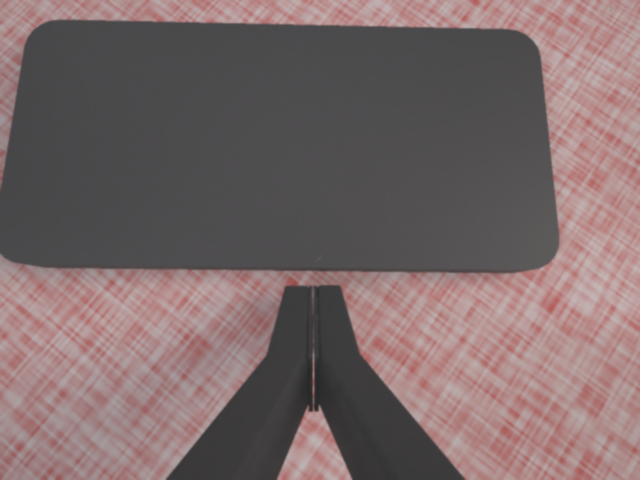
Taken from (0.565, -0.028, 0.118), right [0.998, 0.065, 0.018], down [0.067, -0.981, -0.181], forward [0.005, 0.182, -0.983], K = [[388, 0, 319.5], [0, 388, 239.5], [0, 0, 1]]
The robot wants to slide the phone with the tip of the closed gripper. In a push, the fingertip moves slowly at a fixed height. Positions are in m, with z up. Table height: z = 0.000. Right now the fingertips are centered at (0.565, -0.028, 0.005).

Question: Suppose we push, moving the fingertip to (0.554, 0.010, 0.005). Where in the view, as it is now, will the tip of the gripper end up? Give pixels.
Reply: (284, 182)

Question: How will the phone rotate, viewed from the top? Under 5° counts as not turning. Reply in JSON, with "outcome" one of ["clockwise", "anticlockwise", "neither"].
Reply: {"outcome": "neither"}

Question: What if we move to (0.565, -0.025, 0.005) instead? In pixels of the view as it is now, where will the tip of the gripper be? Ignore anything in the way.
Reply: (313, 298)

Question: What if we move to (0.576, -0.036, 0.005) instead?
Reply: (347, 340)

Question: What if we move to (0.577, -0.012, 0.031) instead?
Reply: (366, 240)
